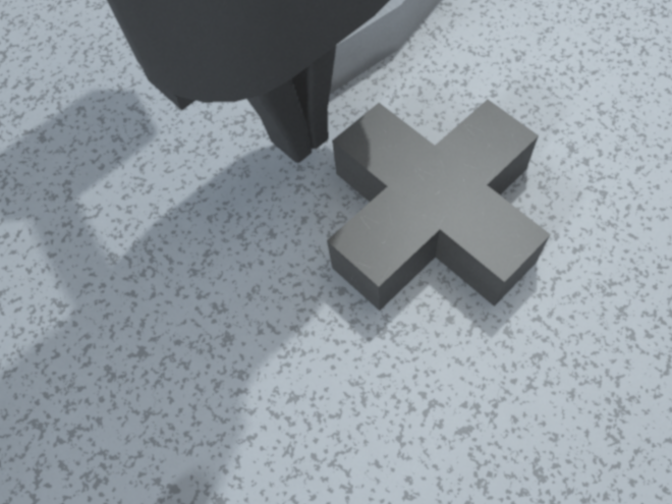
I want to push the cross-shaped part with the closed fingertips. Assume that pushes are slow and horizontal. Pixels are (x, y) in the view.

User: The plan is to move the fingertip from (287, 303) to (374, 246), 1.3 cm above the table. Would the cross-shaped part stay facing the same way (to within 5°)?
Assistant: Yes.

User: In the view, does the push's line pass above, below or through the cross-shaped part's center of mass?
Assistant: Through it
